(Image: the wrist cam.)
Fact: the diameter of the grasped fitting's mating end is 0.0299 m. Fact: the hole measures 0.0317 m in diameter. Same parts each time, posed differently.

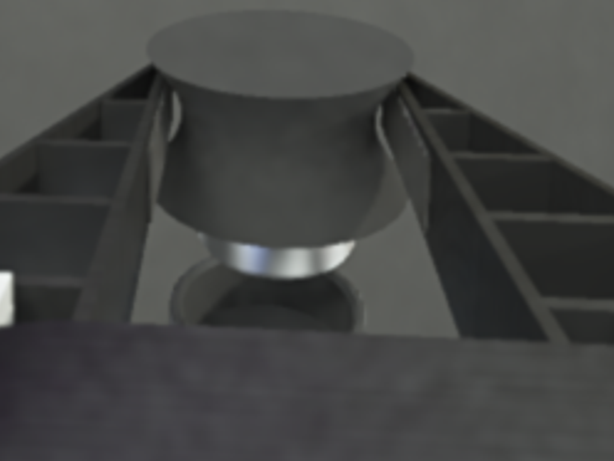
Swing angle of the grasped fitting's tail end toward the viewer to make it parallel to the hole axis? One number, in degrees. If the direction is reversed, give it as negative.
0

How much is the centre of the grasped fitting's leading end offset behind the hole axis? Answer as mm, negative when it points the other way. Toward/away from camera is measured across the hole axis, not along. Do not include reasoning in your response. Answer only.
3
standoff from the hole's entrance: 12 mm

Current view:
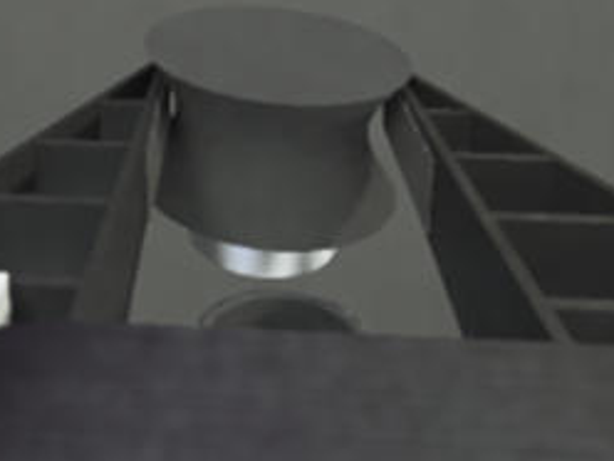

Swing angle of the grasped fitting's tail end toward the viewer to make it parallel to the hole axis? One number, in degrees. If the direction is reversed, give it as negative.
-2

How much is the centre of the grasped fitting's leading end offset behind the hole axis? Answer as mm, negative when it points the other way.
-2
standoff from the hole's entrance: 25 mm

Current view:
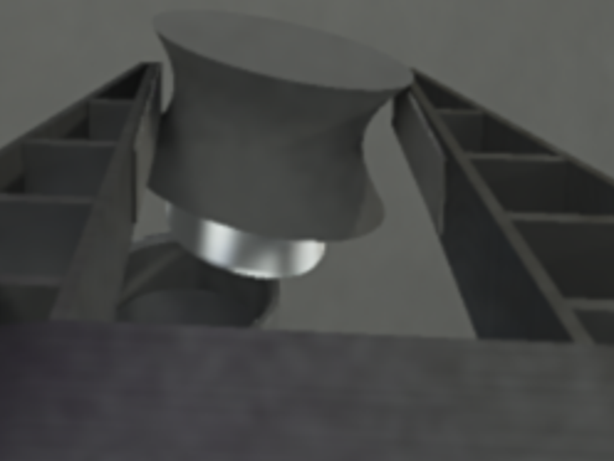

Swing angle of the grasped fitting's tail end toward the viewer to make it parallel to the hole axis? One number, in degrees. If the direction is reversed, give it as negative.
5

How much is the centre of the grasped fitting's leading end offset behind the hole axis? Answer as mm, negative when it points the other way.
2
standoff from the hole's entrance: 9 mm

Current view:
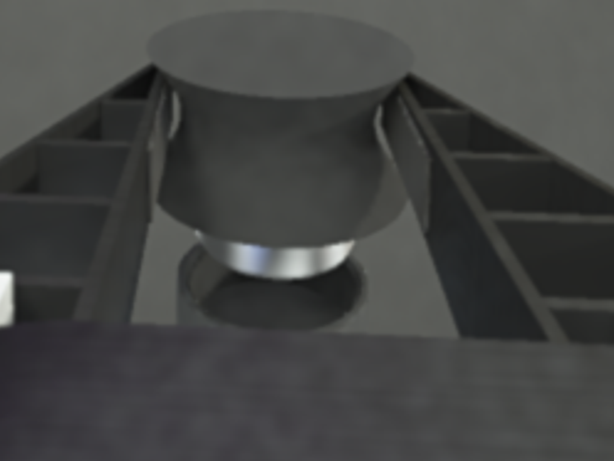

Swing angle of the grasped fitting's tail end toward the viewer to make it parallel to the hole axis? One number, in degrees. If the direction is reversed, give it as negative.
0

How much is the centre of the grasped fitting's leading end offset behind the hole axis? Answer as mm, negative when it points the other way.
0
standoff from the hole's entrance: 8 mm

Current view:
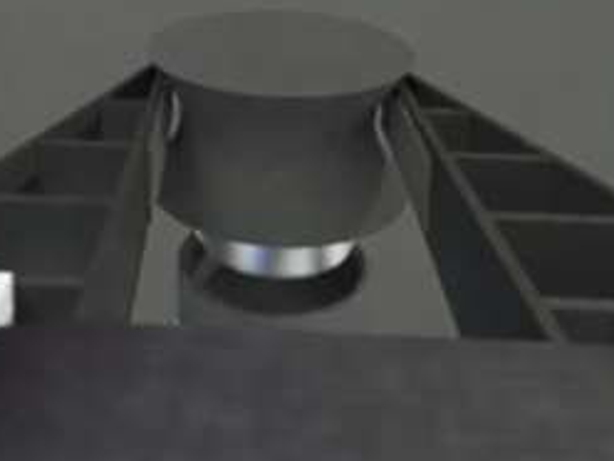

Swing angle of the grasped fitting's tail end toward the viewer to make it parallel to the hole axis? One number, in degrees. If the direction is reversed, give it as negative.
0

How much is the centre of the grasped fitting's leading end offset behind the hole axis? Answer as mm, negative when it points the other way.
0
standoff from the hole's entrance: 5 mm

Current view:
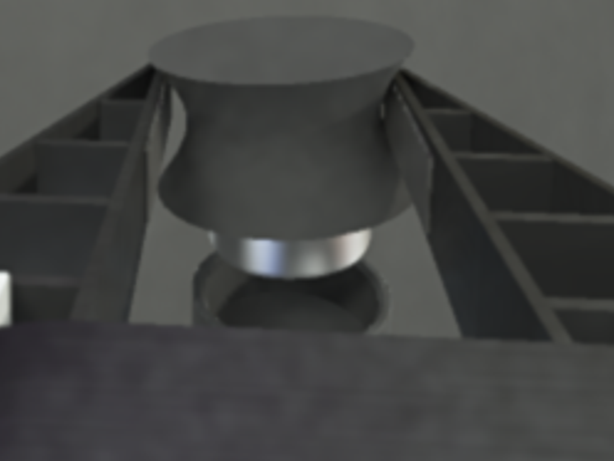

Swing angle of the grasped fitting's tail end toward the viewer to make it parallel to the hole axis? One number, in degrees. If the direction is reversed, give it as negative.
3

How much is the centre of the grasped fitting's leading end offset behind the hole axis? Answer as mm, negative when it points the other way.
3
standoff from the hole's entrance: 8 mm

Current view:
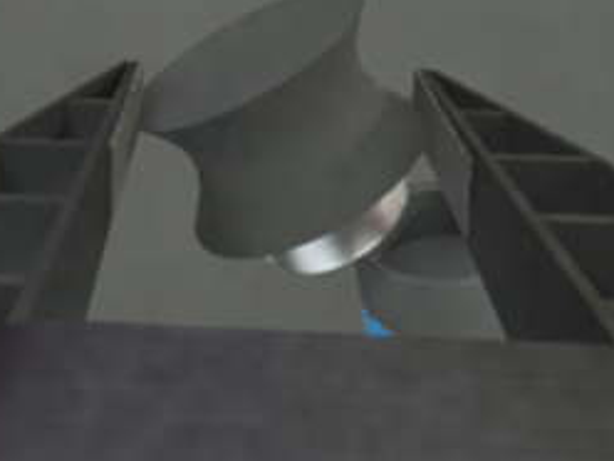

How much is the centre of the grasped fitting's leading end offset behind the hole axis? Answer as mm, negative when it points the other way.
-9
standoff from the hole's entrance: 9 mm

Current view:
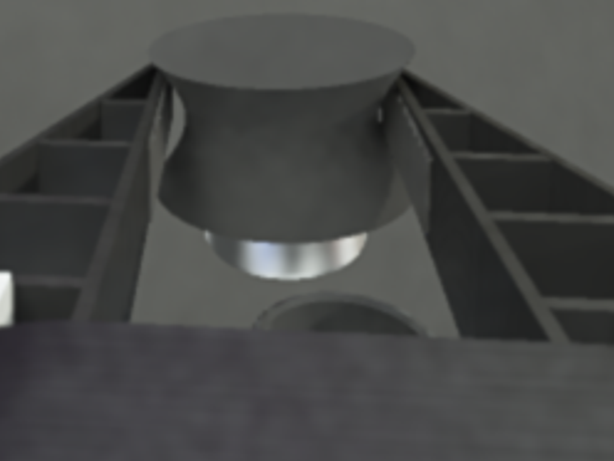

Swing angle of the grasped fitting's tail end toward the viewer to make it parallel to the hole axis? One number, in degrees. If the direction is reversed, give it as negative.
-2

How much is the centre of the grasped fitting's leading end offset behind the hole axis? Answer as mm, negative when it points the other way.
-4
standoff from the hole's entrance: 22 mm
